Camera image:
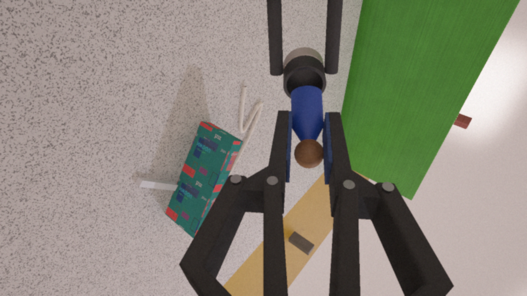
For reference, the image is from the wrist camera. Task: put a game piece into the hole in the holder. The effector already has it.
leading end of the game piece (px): (306, 93)
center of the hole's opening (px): (304, 85)
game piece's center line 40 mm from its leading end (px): (309, 162)
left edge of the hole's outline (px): (286, 87)
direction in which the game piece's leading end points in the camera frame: [0.00, -0.95, 0.32]
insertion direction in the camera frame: [0.05, -0.72, 0.69]
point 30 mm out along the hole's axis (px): (307, 117)
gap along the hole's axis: 15 mm
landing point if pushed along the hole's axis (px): (305, 78)
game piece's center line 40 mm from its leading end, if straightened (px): (310, 144)

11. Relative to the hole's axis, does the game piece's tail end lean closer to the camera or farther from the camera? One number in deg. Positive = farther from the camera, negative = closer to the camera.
25

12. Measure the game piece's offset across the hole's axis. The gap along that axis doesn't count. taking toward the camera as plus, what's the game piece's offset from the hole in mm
+5 mm

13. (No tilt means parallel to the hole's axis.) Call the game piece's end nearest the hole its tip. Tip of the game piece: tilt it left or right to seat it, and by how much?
Left by 2°
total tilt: 25 deg
